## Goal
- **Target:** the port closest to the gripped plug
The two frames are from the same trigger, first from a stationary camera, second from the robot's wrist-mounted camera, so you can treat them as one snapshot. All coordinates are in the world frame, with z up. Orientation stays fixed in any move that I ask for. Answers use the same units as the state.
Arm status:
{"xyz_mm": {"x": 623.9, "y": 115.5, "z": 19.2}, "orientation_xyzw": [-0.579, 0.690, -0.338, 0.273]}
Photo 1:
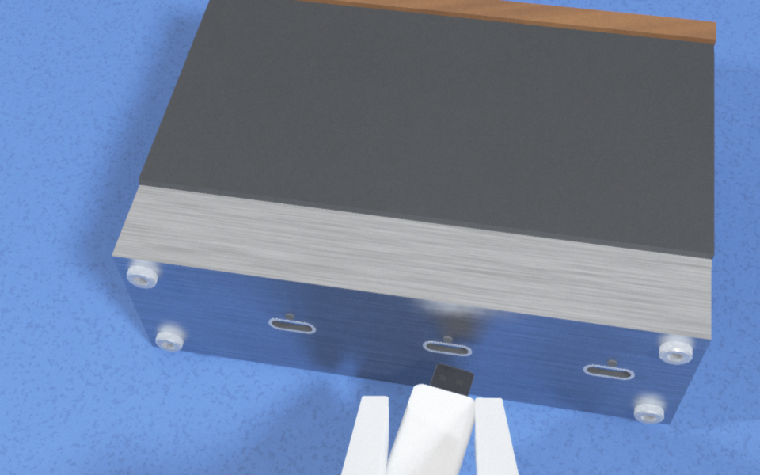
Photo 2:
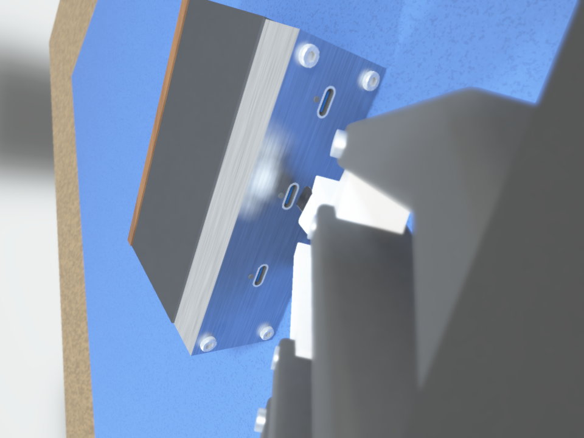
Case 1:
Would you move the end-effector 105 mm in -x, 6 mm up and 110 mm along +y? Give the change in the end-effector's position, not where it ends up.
{"x": -105.0, "y": 110.0, "z": 6.0}
